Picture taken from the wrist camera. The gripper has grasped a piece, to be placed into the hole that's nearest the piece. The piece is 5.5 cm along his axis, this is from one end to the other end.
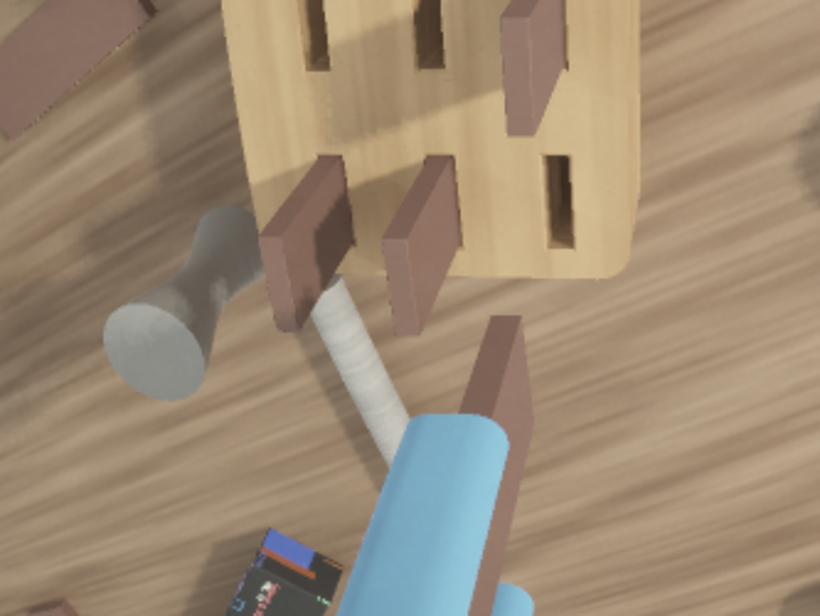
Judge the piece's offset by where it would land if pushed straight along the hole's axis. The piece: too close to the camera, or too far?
Too close
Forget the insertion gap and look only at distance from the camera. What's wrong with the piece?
Too close to the camera.
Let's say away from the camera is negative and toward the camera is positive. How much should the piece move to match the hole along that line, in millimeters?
-1.6 mm
